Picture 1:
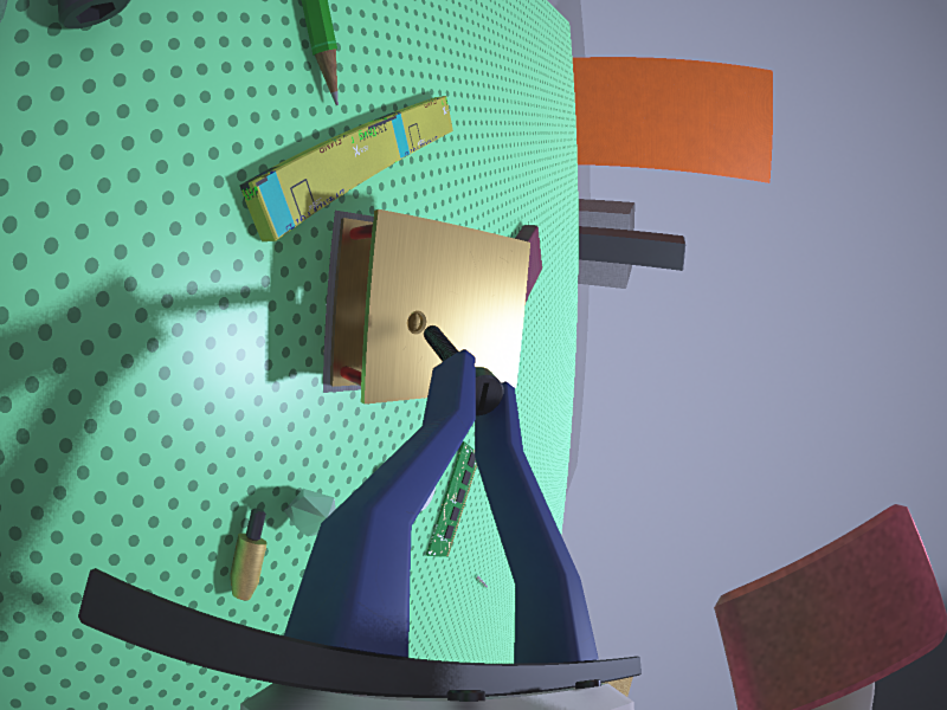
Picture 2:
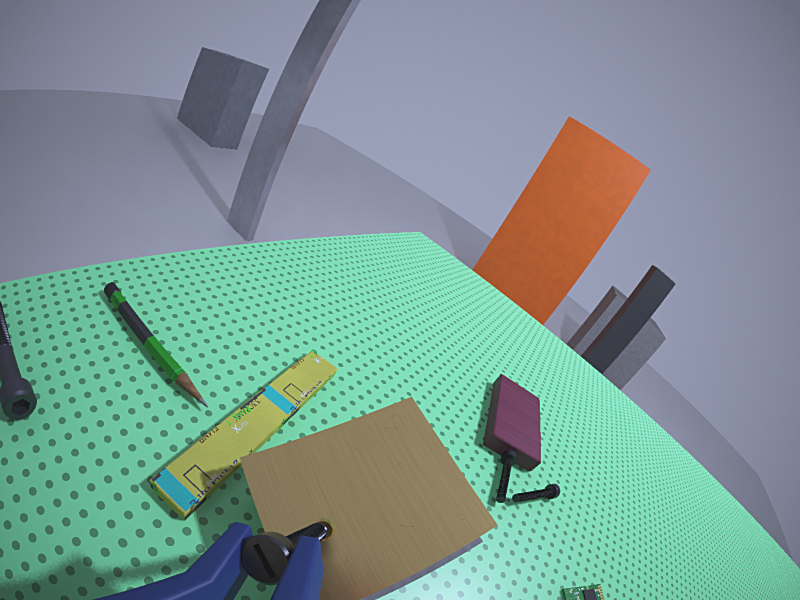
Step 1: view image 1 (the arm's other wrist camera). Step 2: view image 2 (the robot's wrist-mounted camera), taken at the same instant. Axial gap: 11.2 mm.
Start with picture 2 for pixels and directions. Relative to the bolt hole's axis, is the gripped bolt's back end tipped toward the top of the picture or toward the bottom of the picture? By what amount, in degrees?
21° down
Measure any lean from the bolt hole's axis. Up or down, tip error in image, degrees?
Up 21°
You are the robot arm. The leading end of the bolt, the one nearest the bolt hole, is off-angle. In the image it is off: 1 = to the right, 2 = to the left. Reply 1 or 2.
1
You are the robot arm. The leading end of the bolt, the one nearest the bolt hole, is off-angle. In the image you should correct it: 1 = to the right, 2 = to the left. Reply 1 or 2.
2
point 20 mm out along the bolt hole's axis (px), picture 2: [317, 516]
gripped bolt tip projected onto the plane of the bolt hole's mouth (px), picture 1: [412, 329]
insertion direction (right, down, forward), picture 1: [-0.67, -0.17, 0.72]
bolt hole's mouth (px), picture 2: [322, 529]
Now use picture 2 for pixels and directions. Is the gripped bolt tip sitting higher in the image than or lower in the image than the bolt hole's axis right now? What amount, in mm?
2.9 mm lower
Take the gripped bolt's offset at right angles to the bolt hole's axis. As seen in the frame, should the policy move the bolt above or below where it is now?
Above
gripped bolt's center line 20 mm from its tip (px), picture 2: [299, 542]
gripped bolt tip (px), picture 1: [431, 333]
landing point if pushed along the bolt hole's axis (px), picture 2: [321, 537]
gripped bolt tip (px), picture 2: [318, 531]
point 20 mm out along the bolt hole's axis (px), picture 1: [452, 329]
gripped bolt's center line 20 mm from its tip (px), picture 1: [451, 357]
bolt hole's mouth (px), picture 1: [416, 322]
